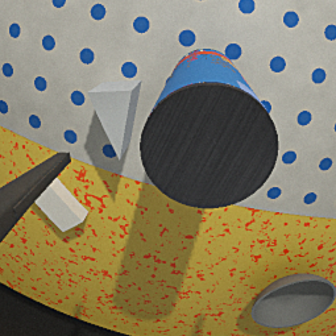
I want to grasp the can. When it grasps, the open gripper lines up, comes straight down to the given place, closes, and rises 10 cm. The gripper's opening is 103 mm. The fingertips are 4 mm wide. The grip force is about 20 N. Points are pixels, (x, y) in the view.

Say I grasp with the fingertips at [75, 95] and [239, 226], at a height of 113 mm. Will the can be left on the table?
Yes.
